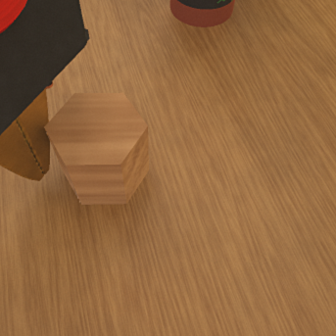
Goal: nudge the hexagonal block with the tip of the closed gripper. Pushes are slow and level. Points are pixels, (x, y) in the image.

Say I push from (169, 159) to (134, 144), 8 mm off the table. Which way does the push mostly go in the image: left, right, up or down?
left

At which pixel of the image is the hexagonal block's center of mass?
(101, 150)

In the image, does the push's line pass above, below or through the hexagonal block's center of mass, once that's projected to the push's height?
Above it

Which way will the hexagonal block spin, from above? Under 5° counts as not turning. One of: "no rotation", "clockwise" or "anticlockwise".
anticlockwise
